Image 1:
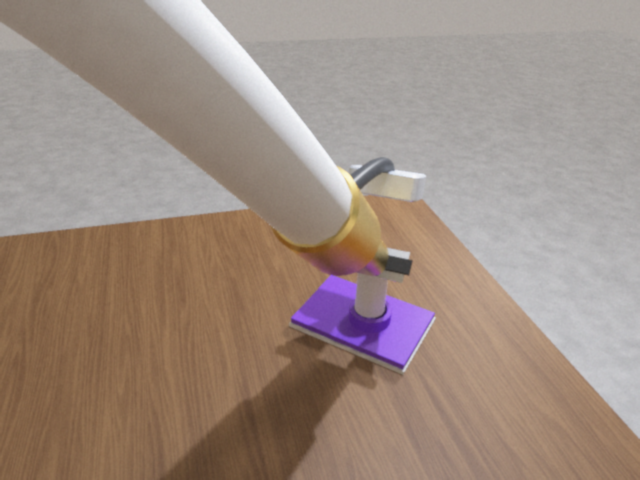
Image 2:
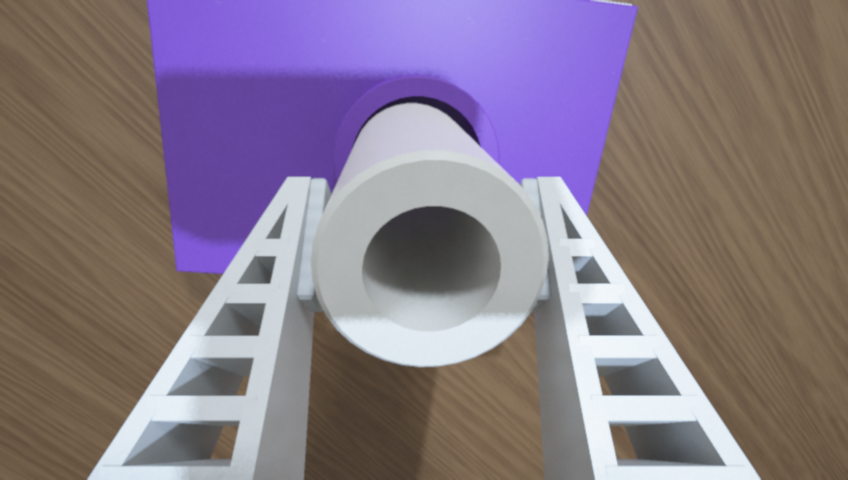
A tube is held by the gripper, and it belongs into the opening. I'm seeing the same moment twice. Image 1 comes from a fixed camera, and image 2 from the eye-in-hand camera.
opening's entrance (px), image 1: (370, 308)
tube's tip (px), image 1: (369, 307)
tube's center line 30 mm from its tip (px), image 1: (372, 284)
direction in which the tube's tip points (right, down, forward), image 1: [-0.03, 0.83, 0.55]
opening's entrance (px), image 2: (417, 165)
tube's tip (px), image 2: (411, 164)
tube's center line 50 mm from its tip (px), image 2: (425, 236)
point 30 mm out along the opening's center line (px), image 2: (425, 198)
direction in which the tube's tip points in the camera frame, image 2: [-0.07, -0.37, 0.93]
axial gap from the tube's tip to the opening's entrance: 0.2 mm
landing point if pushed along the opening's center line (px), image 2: (411, 164)
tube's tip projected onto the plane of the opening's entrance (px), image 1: (369, 307)

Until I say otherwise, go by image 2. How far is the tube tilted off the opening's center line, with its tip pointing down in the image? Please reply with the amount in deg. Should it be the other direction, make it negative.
-0.2

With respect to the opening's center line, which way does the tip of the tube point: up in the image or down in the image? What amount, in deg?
up, 0.2 deg

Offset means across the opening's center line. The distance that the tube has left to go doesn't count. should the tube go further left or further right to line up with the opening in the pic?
further right

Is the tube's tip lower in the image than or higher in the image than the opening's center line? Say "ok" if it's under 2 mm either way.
ok

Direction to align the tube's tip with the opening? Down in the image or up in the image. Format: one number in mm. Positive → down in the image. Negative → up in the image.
0.1

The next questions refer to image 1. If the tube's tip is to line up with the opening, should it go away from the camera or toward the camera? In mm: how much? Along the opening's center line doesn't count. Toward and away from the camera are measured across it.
toward, 0.4 mm
